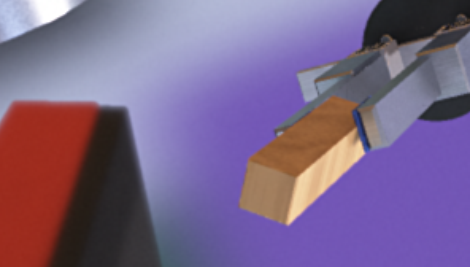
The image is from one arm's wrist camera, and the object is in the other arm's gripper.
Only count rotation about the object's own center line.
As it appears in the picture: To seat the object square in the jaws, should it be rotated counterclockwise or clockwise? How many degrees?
counterclockwise, 32 degrees

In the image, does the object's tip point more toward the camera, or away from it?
toward

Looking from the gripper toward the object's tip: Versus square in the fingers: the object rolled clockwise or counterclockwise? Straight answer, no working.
counterclockwise

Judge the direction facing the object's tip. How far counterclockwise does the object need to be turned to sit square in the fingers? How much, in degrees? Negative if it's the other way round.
32
